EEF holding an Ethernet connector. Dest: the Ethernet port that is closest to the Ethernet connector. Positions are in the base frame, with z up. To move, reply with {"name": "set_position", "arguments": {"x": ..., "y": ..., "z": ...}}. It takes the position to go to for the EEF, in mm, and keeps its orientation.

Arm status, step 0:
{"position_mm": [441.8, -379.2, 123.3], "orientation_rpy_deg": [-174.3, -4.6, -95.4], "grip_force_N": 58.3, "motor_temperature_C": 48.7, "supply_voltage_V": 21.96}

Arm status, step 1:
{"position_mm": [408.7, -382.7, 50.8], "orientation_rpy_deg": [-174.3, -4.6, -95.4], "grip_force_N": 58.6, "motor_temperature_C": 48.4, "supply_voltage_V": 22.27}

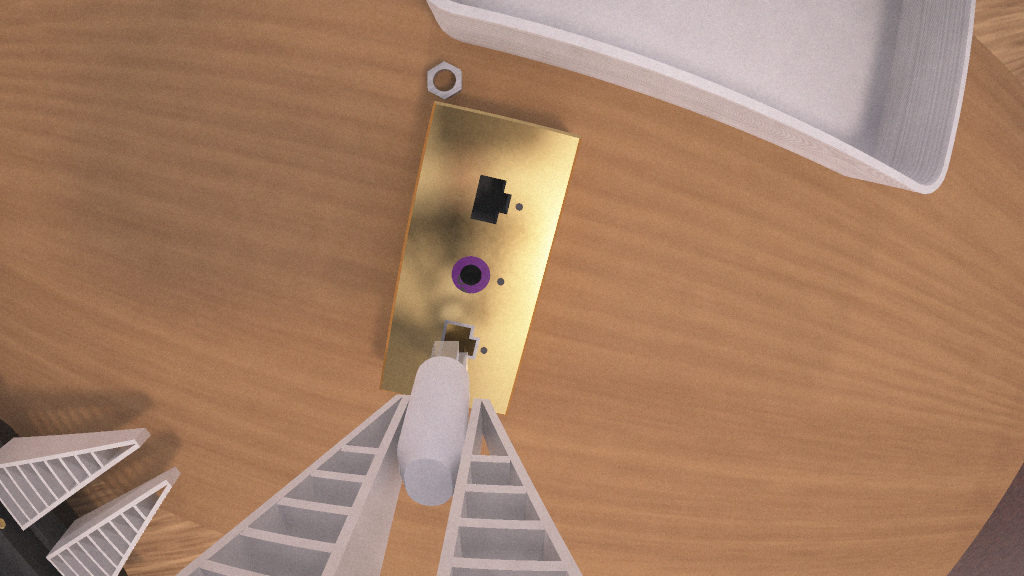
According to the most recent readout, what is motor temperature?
48.4 C
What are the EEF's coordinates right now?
[408.7, -382.7, 50.8]
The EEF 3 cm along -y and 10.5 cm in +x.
{"name": "set_position", "arguments": {"x": 513.7, "y": -412.7, "z": 50.8}}
